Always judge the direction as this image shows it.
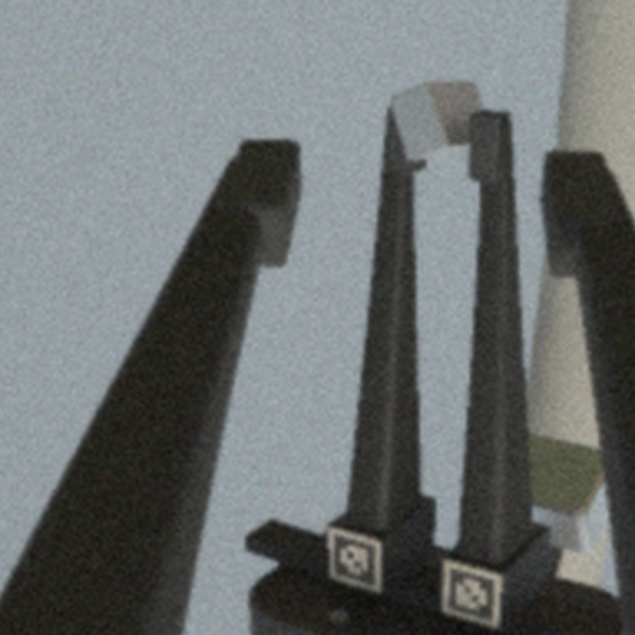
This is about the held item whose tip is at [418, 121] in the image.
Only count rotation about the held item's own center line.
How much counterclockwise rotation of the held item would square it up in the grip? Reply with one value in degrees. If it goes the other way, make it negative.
-23

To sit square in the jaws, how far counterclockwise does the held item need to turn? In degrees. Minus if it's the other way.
-23
